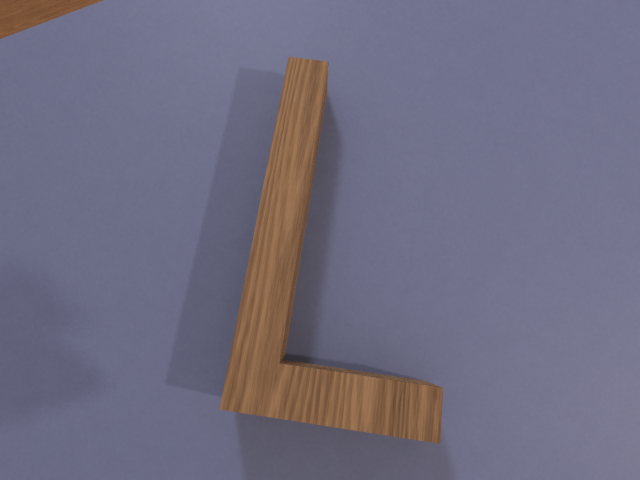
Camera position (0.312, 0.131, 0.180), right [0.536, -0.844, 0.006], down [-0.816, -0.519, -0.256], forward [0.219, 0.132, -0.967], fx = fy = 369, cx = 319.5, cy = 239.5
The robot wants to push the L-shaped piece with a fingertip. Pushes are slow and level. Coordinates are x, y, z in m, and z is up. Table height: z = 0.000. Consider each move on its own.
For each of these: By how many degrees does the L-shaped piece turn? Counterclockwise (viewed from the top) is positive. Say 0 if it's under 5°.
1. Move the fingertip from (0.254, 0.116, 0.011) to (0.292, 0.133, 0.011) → 0
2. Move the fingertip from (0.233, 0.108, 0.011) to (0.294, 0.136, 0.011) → 0
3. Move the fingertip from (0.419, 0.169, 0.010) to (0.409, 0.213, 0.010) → 13
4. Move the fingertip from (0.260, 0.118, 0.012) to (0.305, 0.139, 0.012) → 0
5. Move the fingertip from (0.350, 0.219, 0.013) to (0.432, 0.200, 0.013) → -14
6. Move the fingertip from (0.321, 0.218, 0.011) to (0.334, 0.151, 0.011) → 0
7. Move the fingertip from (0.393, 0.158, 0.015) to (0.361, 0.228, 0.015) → 32
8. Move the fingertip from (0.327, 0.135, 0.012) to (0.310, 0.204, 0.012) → -31
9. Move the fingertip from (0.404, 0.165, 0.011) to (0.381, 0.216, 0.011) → 22
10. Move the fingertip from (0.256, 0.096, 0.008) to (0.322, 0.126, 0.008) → 10
